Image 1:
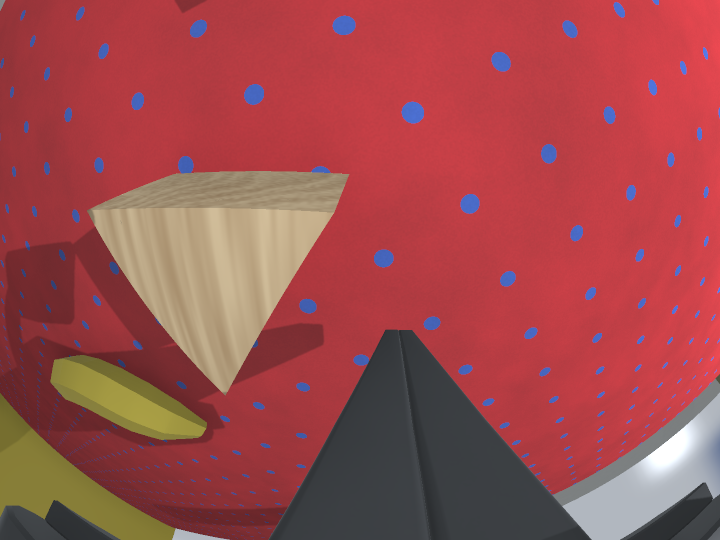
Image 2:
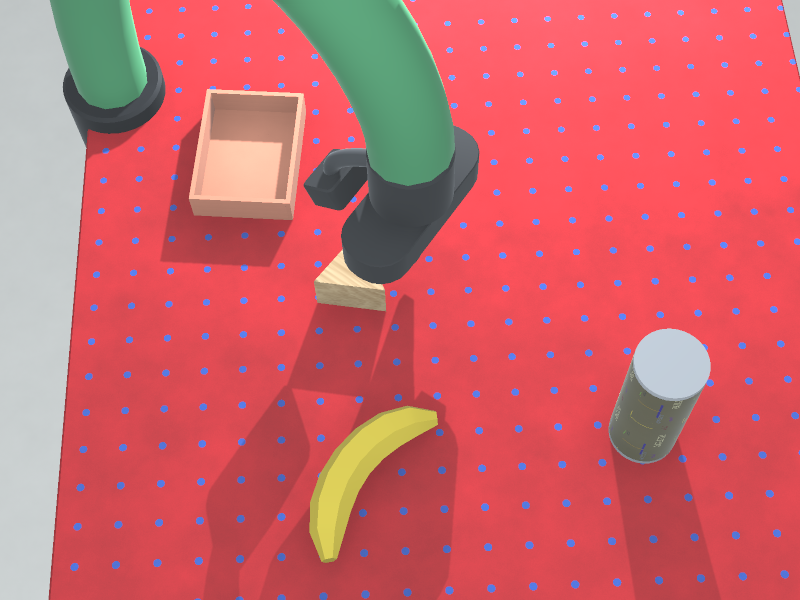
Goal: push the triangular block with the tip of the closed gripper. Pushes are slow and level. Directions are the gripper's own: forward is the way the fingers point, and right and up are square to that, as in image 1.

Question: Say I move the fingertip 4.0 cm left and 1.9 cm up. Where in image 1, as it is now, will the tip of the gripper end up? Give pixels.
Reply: (254, 279)

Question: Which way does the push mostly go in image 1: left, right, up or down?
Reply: left

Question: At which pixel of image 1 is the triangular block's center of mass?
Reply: (229, 250)

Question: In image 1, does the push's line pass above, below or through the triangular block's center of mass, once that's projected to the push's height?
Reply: Below it

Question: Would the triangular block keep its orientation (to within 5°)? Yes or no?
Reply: No

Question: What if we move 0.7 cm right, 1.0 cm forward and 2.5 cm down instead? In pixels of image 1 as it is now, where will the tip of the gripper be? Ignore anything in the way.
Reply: (407, 371)

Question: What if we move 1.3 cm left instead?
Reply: (354, 339)

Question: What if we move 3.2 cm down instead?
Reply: (388, 404)

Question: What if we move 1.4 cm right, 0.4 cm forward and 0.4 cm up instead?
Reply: (443, 322)

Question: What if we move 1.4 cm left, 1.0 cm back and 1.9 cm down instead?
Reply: (347, 405)

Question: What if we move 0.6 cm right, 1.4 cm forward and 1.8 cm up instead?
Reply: (418, 264)

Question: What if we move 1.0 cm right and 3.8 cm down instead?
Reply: (414, 413)

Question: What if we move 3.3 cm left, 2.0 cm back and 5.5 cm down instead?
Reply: (298, 473)
